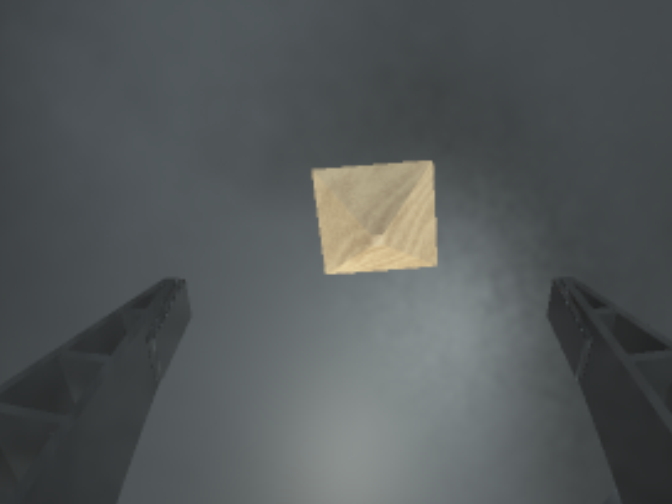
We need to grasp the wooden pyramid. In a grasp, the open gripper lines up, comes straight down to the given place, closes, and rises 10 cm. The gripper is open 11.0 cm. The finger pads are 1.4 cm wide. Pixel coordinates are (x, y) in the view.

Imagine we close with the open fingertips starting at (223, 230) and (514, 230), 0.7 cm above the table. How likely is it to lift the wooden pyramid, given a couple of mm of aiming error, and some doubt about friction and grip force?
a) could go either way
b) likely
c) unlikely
c
